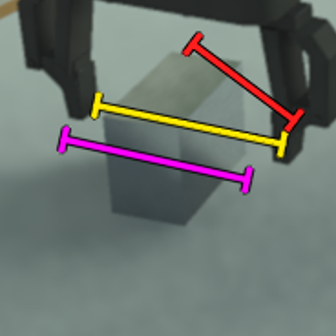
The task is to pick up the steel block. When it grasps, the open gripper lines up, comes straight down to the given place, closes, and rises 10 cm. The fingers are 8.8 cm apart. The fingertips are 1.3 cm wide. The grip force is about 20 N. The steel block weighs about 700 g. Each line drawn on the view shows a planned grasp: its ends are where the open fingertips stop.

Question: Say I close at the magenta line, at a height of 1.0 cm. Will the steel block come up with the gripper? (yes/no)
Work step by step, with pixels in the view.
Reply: Open fingertips: (63, 139) and (247, 179)
Way in: clear.
The fingers overlap it by 3.4 cm from their tips.
Width at the pads: 3.2 cm
Once gripped, the pads press on it head-on.
Weight: about 700 g
Center of mass: (177, 136), 0.3 cm horizontally from the middle of where it's gripped
The pads can hold that.
Answer: yes
